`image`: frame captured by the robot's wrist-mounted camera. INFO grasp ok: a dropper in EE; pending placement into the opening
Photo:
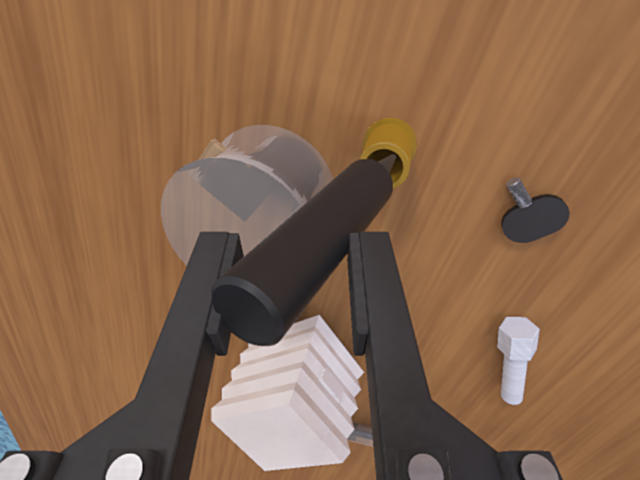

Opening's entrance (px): (383, 167)
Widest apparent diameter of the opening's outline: 39 px
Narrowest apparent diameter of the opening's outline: 37 px
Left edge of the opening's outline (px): (364, 163)
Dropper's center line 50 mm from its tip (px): (333, 220)
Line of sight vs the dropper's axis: 25.2 deg
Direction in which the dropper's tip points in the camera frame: [0.45, -0.49, 0.74]
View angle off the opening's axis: 21.6 deg
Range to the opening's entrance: 14.5 cm
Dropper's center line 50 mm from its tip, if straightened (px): (378, 226)
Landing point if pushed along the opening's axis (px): (394, 152)
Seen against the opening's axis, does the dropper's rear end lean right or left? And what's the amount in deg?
Left, 13.2 deg
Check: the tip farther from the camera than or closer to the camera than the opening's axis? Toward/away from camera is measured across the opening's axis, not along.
Closer
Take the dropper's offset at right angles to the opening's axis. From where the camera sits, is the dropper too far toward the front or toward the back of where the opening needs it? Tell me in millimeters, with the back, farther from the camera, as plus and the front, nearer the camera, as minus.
-6.7 mm
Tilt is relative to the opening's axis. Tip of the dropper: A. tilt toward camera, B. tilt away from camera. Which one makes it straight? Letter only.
B
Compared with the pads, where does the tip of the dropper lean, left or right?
Right
